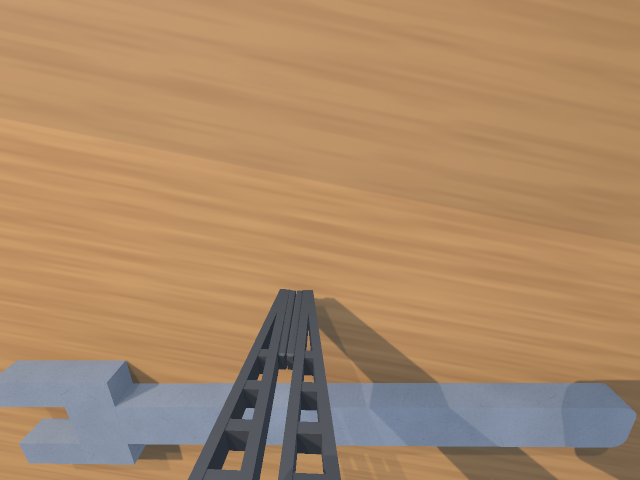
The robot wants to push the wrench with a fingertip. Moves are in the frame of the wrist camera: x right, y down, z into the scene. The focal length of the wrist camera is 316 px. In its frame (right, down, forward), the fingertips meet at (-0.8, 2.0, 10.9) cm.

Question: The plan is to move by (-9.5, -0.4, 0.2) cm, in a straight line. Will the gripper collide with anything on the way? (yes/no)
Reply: no
